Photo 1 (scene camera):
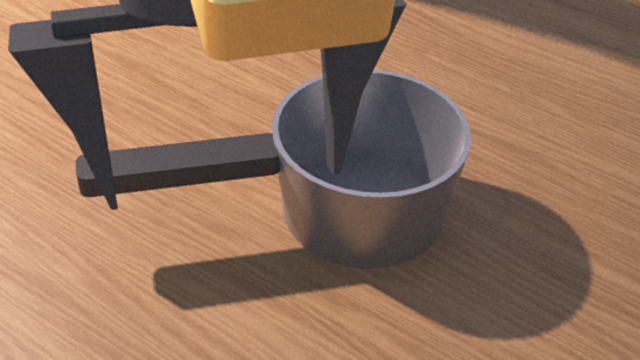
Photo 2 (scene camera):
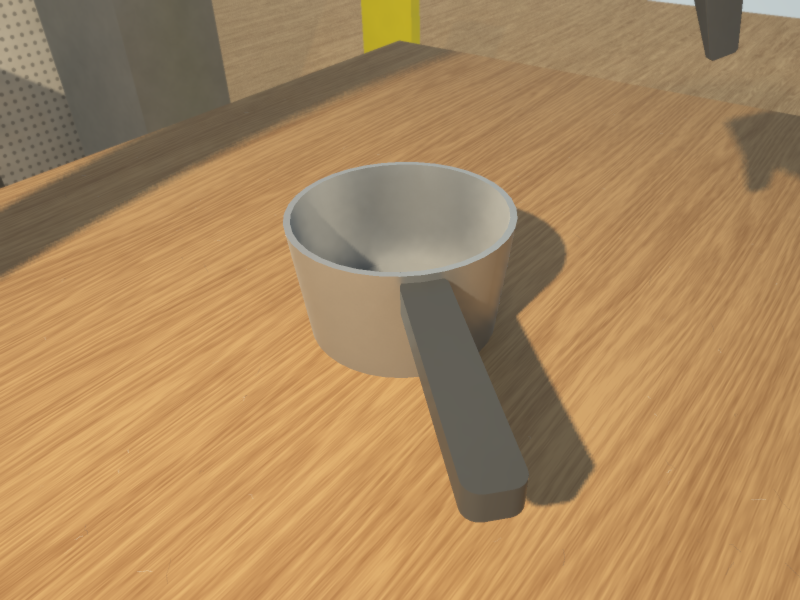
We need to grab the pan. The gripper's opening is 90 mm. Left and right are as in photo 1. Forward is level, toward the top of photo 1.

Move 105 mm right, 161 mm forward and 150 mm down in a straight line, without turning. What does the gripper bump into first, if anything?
The pan
